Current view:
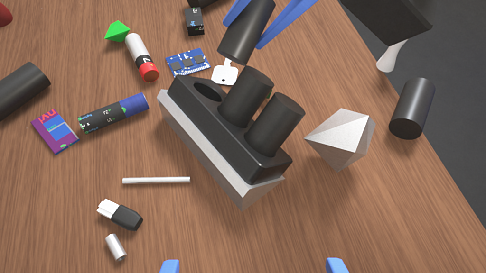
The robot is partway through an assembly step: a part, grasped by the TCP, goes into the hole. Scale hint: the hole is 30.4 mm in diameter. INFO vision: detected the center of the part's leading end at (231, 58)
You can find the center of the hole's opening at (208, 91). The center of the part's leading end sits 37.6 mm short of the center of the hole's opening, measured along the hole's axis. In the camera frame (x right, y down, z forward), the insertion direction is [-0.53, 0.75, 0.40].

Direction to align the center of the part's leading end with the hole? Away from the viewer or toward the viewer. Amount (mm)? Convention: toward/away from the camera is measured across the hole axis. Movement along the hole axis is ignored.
Hard to tell from this view: somewhere between 8.0 mm toward and 4.0 mm away. A closer look or another angle would help.
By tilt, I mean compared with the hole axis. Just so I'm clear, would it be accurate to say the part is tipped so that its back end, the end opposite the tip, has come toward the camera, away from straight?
No
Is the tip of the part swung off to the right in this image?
Yes.
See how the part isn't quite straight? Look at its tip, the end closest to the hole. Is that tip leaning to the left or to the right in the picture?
Right
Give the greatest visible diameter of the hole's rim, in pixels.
33 px
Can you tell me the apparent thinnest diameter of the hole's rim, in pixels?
11 px
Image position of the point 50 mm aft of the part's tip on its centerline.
(256, 8)
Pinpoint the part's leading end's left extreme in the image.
(216, 50)
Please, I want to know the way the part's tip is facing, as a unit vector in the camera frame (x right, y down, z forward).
[-0.45, 0.89, 0.05]
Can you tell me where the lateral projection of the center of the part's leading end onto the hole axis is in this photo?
(228, 57)
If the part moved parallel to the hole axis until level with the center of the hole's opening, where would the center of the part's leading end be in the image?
(211, 91)
